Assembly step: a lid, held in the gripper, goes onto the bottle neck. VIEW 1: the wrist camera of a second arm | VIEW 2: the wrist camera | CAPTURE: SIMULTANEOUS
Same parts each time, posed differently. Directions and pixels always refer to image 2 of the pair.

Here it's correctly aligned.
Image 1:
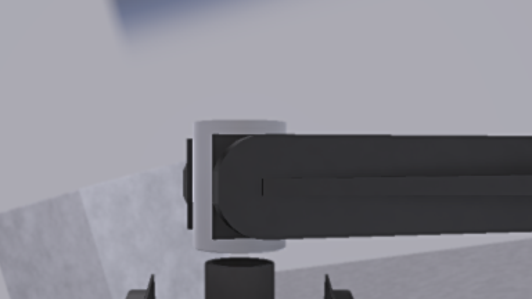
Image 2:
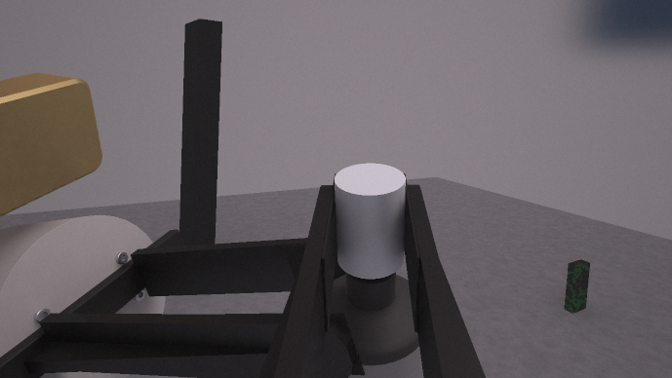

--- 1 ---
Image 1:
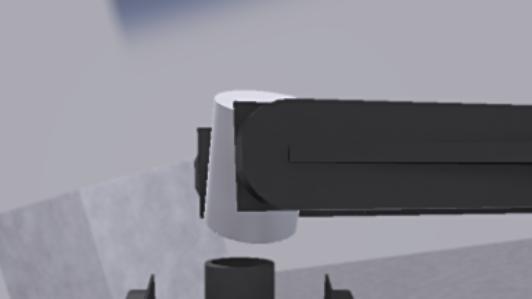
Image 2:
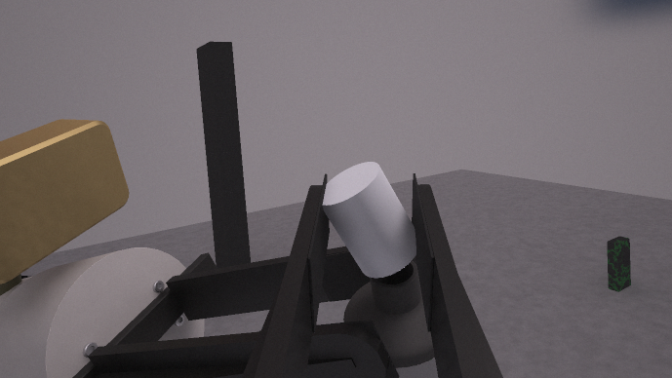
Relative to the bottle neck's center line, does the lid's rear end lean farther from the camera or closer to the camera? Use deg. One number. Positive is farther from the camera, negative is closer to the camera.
1.3
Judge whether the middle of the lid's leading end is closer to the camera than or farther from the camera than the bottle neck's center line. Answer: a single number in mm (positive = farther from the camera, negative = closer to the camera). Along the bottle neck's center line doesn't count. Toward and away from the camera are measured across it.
-2.2
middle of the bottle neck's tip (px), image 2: (393, 270)
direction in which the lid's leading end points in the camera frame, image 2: [0.47, 0.84, 0.28]

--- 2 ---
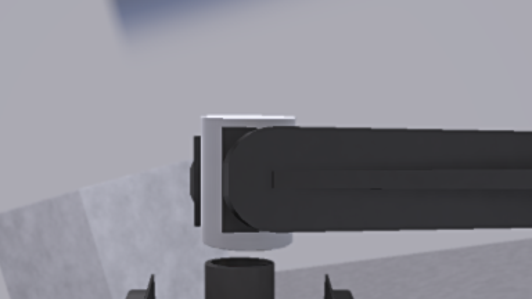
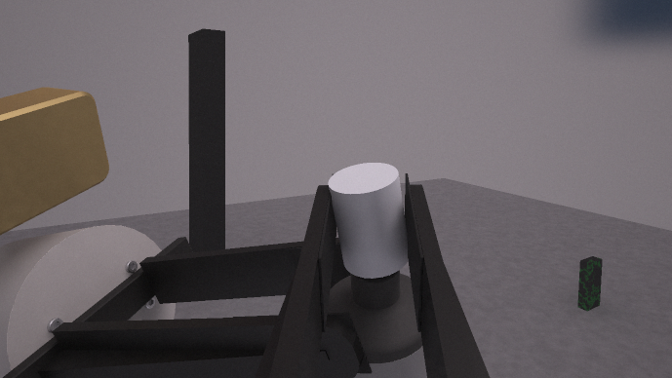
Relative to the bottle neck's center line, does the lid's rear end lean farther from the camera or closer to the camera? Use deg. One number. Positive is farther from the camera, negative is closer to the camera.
1.3
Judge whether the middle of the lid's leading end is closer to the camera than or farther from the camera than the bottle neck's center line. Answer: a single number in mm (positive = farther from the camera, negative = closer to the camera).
-1.7
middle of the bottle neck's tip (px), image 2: (374, 265)
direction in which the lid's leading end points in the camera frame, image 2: [0.15, 0.94, 0.30]
